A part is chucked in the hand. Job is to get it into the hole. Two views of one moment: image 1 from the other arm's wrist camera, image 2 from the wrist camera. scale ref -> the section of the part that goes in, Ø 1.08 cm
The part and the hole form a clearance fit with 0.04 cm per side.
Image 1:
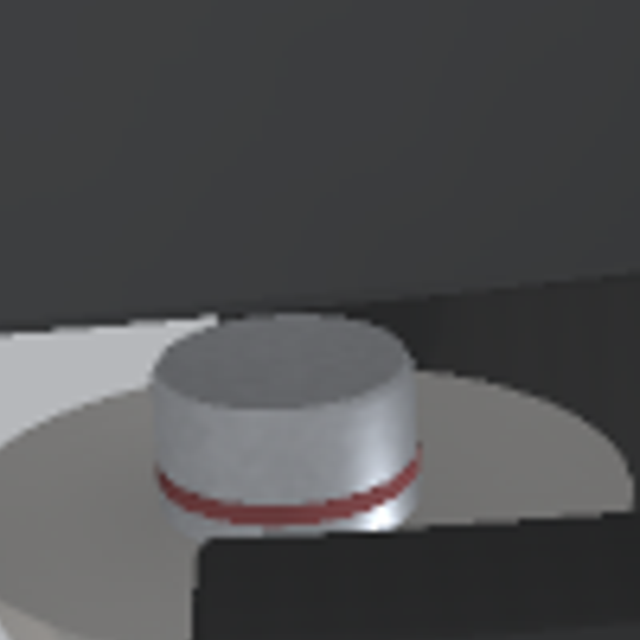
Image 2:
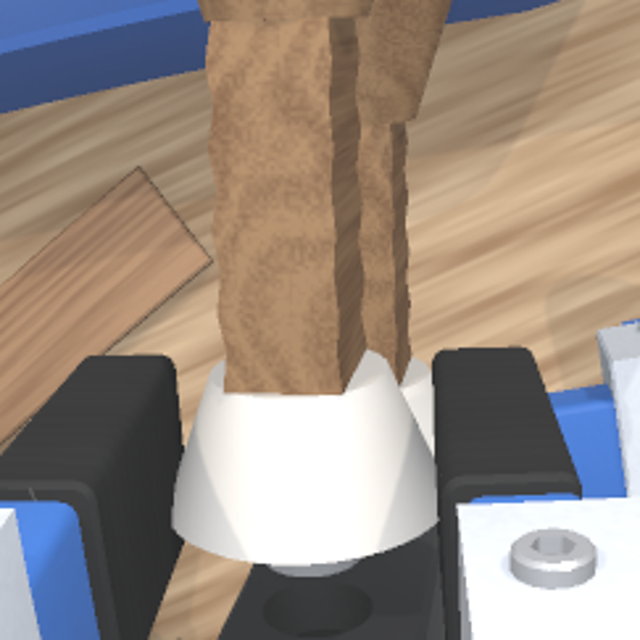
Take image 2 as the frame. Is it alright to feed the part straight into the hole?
Yes. It's lined up and straight, so push it straight in.
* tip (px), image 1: (281, 360)
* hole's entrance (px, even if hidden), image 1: (276, 213)
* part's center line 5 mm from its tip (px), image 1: (288, 469)
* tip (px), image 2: (312, 553)
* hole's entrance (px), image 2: (317, 608)
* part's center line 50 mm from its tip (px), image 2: (286, 47)
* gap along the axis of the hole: 6.4 mm
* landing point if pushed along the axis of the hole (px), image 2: (317, 607)
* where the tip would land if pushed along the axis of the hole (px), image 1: (270, 213)
